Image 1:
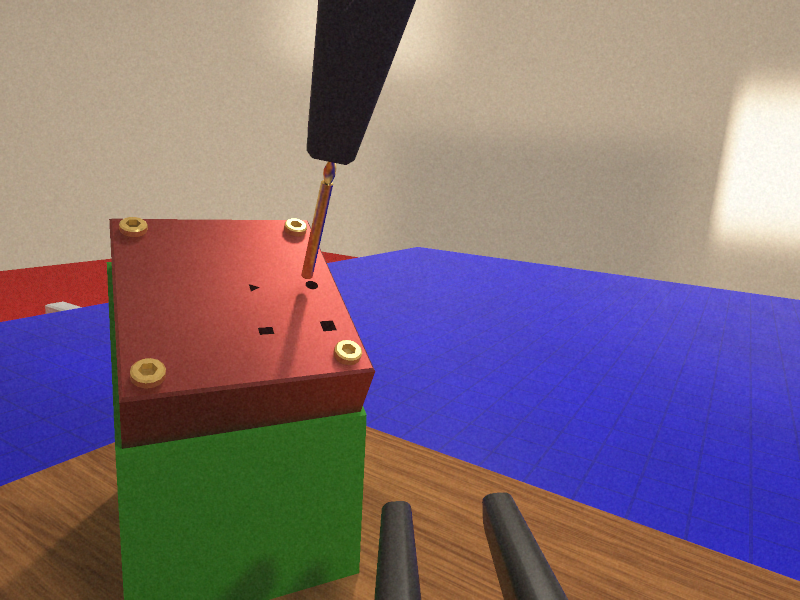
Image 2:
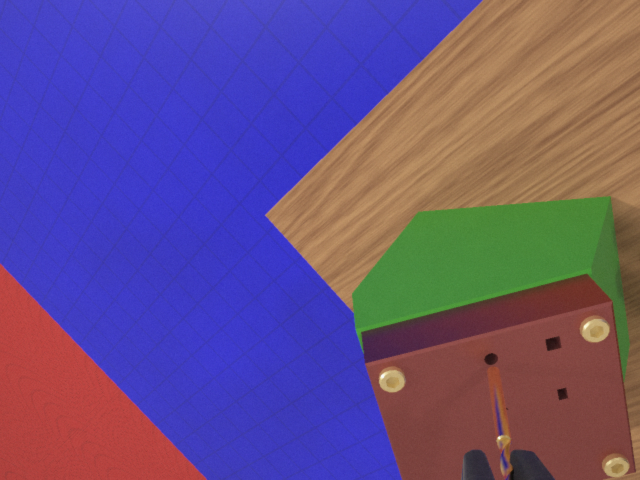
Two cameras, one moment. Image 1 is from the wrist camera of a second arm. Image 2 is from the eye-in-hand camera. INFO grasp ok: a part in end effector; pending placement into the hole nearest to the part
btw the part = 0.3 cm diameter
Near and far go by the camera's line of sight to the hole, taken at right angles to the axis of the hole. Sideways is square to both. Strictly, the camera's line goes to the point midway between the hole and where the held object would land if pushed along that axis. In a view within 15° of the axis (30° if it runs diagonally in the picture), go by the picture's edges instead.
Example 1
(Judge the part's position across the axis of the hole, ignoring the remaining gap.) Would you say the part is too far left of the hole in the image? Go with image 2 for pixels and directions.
Yes
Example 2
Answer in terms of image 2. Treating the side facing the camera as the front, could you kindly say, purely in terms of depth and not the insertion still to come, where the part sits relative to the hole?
Behind it
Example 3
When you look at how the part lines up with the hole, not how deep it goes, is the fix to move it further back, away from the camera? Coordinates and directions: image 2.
No
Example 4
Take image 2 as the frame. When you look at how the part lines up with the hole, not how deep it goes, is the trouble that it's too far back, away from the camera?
Yes
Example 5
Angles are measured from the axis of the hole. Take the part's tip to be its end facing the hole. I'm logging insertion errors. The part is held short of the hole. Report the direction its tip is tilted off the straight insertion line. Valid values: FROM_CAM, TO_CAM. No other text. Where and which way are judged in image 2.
FROM_CAM
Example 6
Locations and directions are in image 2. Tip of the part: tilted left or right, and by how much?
Right by 8°
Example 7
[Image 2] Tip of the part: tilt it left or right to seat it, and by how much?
Left by 8°
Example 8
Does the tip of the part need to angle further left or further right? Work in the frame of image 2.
Further left
